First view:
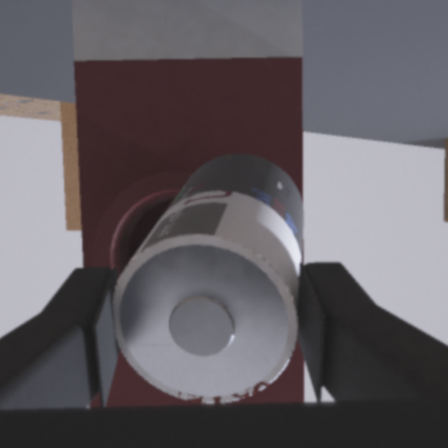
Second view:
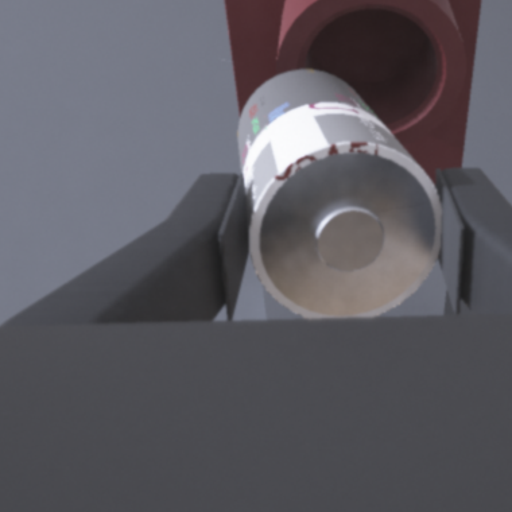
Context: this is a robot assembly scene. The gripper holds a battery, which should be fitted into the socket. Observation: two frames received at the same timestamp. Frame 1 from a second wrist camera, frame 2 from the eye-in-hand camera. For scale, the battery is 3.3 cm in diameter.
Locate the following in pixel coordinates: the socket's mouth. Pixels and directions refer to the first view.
(178, 257)
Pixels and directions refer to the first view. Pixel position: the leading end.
(240, 216)
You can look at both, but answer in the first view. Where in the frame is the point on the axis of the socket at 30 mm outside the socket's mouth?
(172, 267)
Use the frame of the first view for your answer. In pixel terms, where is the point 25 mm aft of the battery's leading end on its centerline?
(228, 250)
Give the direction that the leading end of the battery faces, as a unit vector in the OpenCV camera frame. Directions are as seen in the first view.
[0.14, -0.40, 0.90]
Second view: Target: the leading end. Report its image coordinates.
(304, 135)
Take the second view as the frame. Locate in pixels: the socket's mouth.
(371, 75)
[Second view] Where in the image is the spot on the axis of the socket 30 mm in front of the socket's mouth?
(378, 143)
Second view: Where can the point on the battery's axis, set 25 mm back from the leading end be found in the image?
(318, 167)
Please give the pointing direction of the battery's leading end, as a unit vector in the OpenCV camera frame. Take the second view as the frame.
[-0.18, -0.35, 0.92]
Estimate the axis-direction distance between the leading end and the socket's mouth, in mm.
10
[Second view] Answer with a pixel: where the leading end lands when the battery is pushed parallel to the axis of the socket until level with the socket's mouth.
(305, 114)
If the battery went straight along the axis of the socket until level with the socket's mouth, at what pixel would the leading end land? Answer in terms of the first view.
(238, 216)
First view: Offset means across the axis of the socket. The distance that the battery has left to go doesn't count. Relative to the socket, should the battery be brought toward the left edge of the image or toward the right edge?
It should be brought toward the left edge.
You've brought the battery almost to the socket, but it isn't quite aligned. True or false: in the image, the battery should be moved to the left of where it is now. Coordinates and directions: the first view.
True
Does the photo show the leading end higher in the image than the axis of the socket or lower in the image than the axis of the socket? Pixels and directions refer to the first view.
higher
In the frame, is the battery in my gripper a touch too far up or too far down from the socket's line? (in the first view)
up
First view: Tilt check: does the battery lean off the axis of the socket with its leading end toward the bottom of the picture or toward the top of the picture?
up
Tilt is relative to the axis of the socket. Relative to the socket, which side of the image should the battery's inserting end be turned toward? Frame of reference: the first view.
Left
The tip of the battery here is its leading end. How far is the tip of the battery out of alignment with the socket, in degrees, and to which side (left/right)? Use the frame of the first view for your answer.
9 degrees, right
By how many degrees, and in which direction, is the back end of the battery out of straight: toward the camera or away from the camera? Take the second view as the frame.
17°, toward the camera
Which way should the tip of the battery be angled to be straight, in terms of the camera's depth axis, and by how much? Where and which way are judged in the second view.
Toward the camera, 17°
